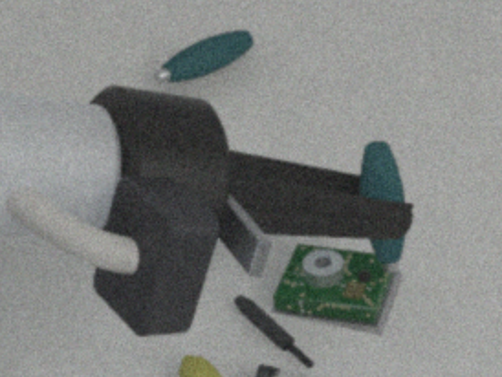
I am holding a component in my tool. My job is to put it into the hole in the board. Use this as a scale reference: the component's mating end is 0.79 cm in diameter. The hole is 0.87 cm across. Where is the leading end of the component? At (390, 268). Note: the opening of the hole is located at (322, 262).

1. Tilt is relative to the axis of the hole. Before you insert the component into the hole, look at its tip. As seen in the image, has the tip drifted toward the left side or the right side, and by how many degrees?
The right side, 3.9 degrees

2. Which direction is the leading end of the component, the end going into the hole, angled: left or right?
right

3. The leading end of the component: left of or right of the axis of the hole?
Right

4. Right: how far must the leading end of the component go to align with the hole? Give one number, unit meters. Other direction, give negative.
-0.0326

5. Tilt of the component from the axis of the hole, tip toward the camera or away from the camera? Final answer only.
Toward

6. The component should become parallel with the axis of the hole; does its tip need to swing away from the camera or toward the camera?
Away

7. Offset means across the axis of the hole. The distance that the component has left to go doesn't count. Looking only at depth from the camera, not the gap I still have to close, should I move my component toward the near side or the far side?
Toward the far side.

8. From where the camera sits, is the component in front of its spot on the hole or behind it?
in front
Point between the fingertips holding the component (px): (395, 210)
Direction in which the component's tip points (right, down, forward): [0.17, 0.74, 0.65]
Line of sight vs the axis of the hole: 50.2°
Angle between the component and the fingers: 61.3°
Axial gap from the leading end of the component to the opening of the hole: 0.0008 m
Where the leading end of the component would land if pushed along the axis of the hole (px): (390, 269)
